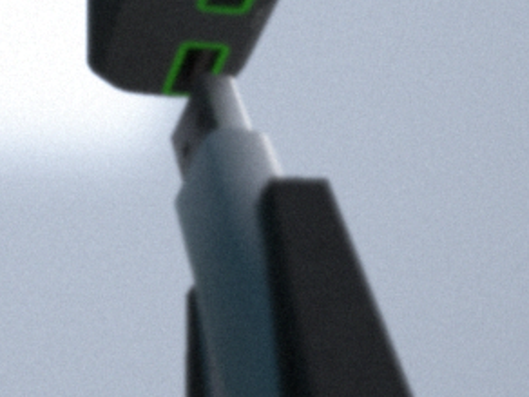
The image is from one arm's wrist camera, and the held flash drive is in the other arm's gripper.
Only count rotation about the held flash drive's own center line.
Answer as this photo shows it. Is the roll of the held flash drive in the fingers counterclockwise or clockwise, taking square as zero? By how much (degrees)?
Clockwise, 8.5°
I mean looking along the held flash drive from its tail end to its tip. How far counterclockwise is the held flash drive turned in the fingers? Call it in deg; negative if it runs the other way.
-8.5
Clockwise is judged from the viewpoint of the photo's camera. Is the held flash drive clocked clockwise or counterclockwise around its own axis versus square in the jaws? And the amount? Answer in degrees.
Clockwise, 8.5°
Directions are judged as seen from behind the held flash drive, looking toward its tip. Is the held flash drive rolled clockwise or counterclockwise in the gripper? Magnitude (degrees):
Clockwise, 8.5°
